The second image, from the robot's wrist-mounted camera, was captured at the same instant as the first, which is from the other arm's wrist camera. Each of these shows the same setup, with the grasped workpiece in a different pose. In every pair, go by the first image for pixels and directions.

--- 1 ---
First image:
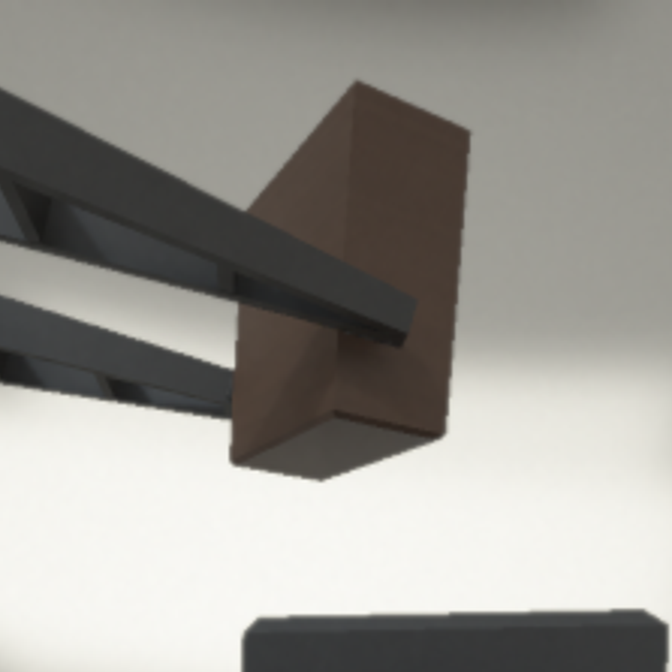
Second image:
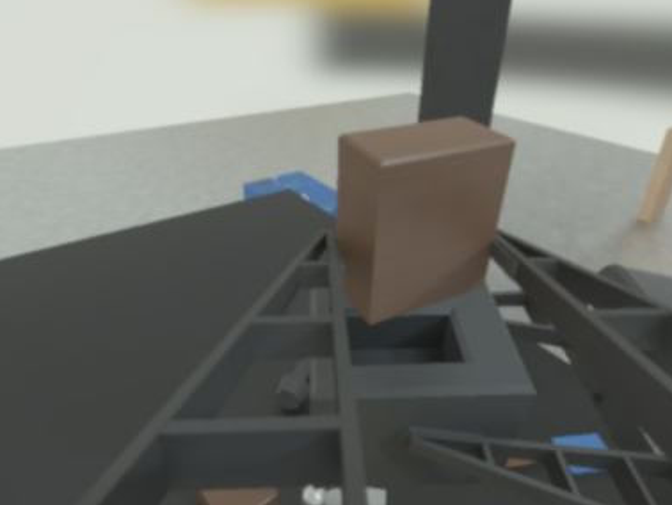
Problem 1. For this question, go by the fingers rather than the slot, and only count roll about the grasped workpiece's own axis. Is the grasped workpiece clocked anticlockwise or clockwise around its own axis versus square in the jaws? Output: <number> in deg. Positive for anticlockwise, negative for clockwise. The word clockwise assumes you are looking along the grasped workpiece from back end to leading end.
+23.6
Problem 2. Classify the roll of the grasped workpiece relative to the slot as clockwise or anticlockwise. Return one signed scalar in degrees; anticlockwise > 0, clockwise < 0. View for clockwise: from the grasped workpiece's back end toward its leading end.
+23.6
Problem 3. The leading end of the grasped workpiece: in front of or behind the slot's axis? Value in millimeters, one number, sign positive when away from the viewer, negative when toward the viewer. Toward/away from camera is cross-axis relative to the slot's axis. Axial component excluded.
+0.5
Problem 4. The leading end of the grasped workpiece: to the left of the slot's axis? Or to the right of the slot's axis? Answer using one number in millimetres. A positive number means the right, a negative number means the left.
-8.1
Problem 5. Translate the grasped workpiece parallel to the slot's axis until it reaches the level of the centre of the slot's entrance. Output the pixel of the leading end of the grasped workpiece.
[329, 628]

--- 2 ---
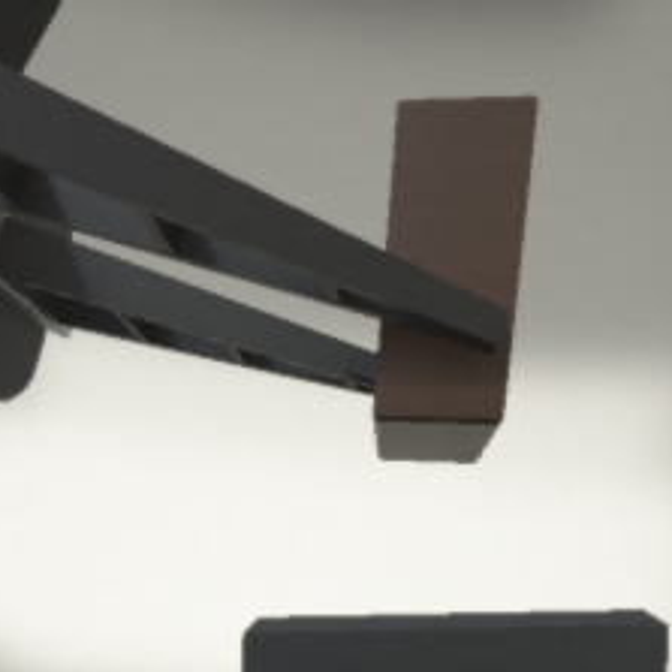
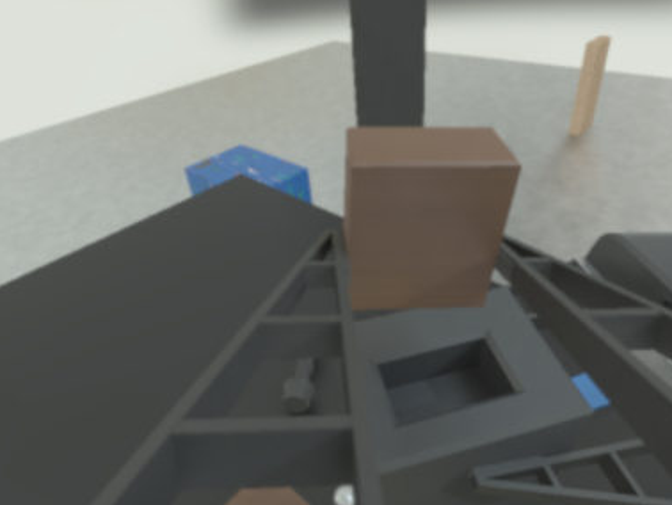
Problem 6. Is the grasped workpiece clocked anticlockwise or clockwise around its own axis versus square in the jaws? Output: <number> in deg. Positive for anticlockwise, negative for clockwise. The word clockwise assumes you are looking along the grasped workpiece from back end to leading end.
0.0
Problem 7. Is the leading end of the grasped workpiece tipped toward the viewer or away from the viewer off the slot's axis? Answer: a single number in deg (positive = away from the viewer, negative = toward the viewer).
+4.5
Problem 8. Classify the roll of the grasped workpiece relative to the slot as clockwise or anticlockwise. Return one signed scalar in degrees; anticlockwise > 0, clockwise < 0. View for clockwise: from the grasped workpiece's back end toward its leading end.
-11.1
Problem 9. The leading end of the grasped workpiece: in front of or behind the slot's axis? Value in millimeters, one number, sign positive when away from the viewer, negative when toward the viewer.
+11.8
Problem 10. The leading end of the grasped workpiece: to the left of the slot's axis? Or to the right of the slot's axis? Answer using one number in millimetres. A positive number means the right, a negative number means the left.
+10.3
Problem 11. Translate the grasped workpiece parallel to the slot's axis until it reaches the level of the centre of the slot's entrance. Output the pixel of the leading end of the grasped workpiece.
[432, 627]

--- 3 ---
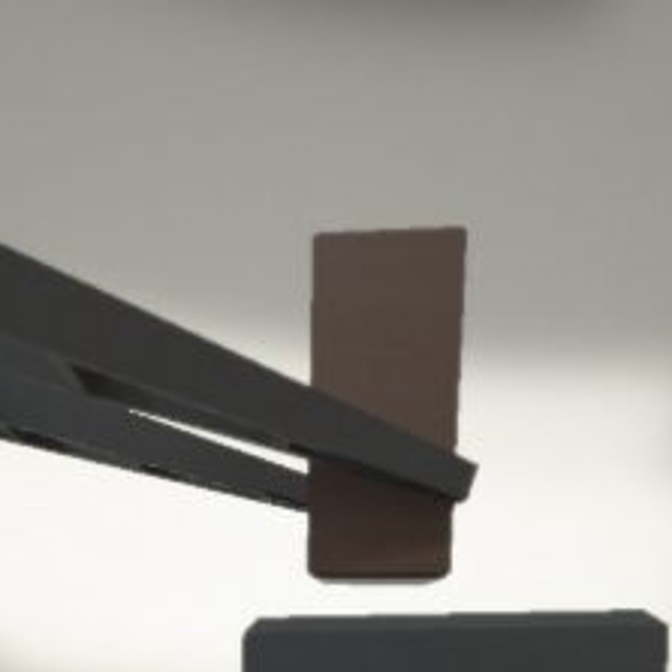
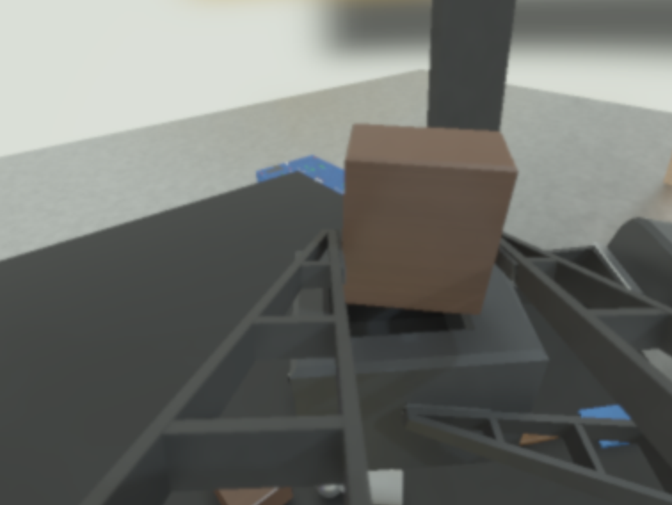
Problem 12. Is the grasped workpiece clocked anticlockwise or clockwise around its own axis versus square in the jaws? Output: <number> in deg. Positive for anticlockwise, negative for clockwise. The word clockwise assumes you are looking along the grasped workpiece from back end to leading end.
-9.1
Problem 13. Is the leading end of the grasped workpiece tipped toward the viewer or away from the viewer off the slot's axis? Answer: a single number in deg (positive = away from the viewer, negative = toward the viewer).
+3.8
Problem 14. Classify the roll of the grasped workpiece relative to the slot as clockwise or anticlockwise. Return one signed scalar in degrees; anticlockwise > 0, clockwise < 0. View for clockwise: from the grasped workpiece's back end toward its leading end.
-9.1
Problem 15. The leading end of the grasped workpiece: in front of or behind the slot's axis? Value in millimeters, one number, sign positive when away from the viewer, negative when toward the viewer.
-4.6
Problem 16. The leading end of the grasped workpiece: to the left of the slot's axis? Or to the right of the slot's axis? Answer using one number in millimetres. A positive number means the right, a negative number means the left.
+0.2
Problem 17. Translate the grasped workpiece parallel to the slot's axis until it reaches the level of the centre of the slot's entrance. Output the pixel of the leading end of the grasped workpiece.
[376, 625]

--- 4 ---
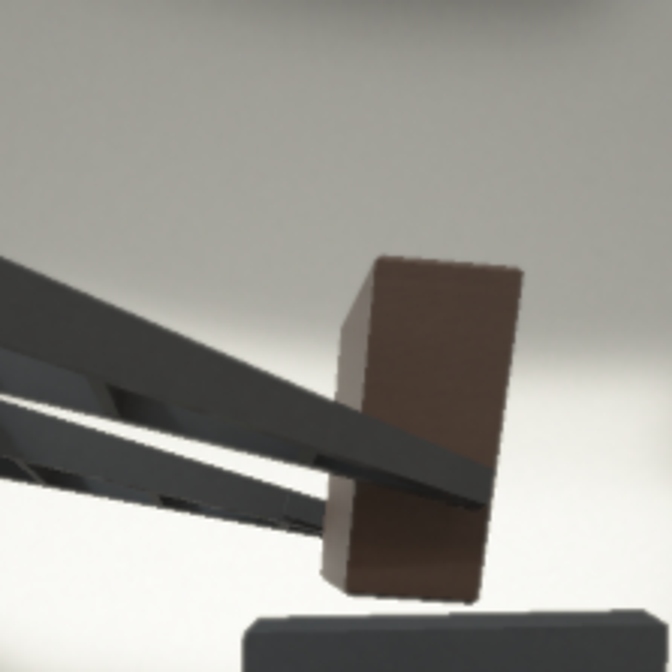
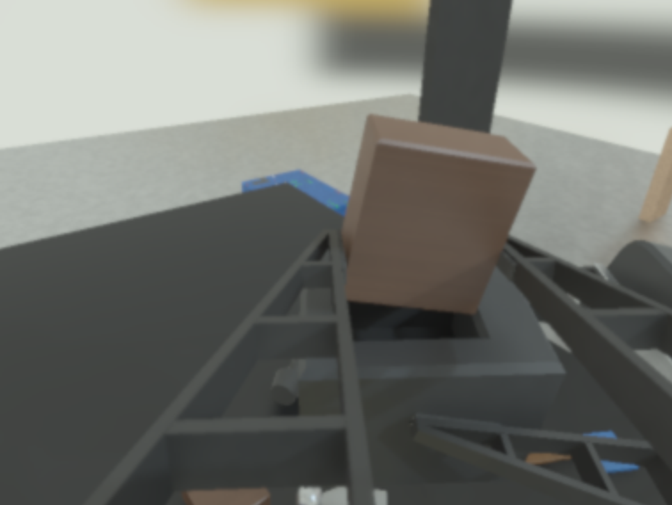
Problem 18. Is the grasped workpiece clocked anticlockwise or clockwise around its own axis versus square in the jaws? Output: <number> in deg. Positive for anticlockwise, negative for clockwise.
+0.4
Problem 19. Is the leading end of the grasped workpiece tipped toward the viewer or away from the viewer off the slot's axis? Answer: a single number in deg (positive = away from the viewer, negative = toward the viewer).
+8.9
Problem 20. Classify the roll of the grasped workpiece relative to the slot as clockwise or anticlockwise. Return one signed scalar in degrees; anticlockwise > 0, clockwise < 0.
0.0
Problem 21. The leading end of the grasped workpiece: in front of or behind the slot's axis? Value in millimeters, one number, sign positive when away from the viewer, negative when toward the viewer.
+1.7
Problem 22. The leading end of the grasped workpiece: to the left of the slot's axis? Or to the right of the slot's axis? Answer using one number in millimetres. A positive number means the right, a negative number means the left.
+2.4
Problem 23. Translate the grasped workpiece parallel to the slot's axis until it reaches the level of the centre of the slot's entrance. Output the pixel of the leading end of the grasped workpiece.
[388, 626]

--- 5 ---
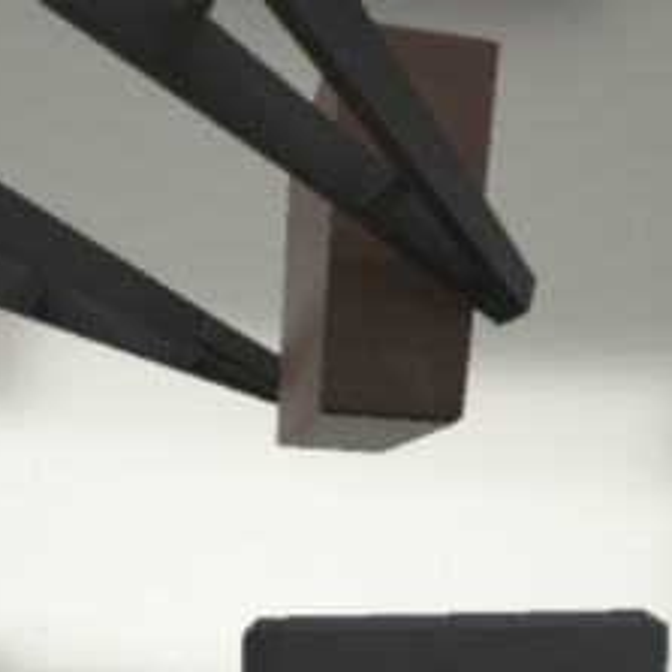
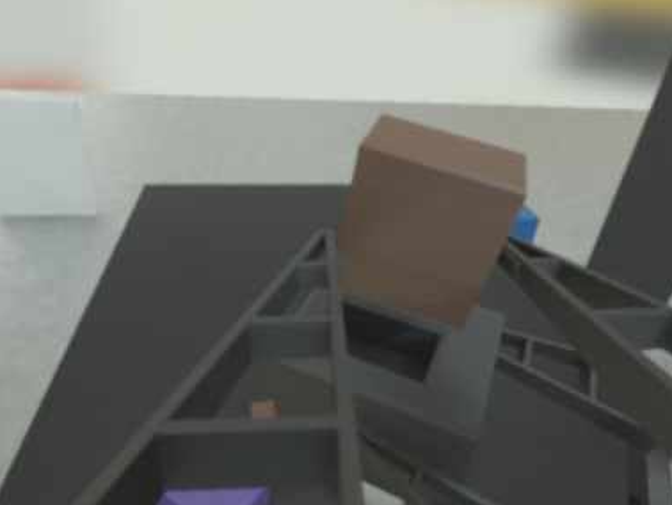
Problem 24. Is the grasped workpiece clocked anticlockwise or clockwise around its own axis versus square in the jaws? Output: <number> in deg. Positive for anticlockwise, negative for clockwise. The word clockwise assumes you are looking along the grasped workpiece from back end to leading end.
-21.3
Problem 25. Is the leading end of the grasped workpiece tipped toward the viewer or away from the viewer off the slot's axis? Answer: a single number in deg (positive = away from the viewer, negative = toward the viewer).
+7.5
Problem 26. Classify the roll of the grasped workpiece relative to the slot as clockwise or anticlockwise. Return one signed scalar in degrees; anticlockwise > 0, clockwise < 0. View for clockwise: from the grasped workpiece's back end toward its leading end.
+6.1
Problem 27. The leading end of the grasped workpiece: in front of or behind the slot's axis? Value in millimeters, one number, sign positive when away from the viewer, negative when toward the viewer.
-7.8
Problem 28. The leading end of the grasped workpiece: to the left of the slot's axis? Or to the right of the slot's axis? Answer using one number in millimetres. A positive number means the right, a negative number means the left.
-2.7
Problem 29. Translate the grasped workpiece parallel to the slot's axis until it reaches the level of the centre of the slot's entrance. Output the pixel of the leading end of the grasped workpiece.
[358, 625]

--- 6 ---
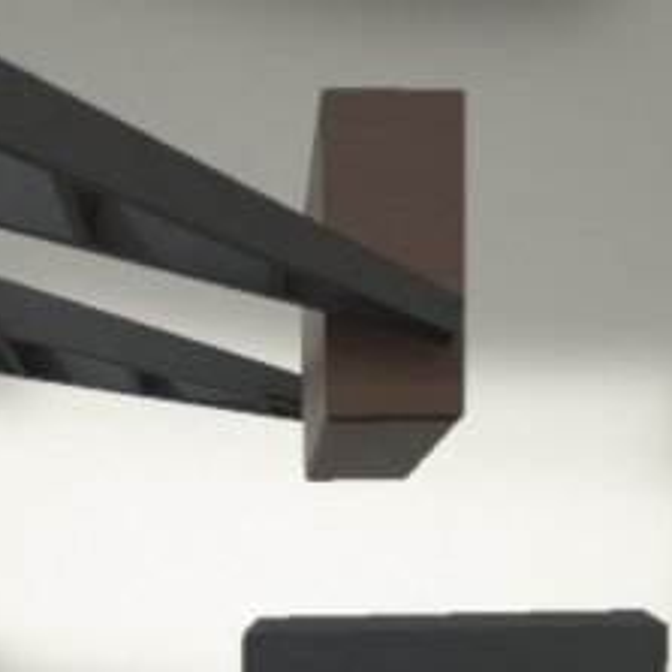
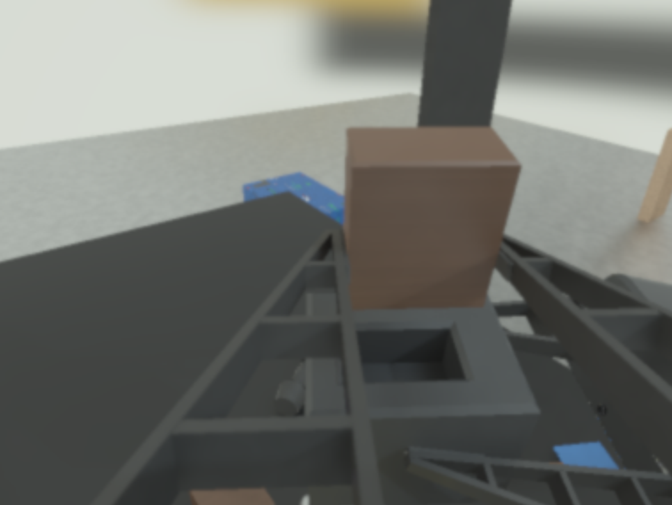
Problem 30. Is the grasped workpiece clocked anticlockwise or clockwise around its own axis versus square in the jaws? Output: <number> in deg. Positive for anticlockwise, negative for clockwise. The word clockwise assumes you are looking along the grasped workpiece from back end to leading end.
0.0
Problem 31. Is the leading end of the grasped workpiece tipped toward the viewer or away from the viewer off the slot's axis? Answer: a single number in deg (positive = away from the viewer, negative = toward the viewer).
0.0
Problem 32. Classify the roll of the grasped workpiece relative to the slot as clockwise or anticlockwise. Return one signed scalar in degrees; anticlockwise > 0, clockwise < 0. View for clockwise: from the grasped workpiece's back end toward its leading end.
0.0
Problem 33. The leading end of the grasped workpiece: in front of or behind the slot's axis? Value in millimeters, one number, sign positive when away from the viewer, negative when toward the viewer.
0.0
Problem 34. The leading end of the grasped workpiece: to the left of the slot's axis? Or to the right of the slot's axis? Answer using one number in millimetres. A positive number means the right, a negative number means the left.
0.0
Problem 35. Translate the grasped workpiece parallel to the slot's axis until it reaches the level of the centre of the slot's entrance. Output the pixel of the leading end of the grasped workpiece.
[374, 626]
